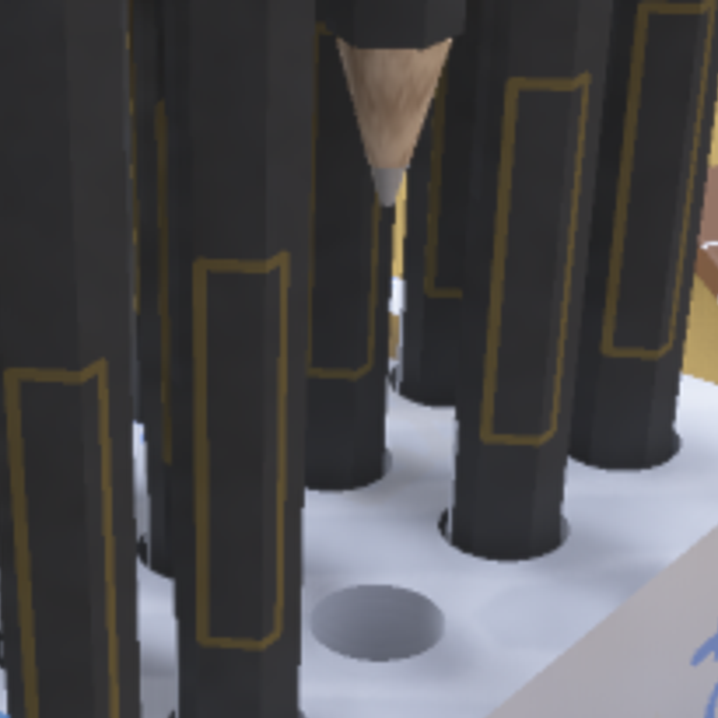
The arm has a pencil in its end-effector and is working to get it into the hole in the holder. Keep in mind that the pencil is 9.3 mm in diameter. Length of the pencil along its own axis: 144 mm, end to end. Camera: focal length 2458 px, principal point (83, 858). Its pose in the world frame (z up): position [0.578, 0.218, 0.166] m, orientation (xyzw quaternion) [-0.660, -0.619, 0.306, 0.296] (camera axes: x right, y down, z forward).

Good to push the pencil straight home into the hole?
Not yet. Swing the pencil's top 4° toward the viewer, pivoting on its bottom. Shift the pencil 0.7 mm to the right and 0.5 mm away from the viewer. Then slide it straight in.
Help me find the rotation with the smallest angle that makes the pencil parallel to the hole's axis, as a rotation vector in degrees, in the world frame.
[1, 4, 0]
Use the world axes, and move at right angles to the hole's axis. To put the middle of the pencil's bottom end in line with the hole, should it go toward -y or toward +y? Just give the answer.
+y
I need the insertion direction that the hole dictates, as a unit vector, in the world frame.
[0.00, 0.00, -1.00]
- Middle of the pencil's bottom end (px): (387, 203)
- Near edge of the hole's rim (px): (375, 661)
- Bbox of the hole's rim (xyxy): [309, 584, 445, 661]
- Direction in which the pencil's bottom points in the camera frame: [0.03, 0.82, 0.58]
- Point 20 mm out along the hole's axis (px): (387, 397)
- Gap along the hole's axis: 35.5 mm
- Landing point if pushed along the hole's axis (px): (368, 625)
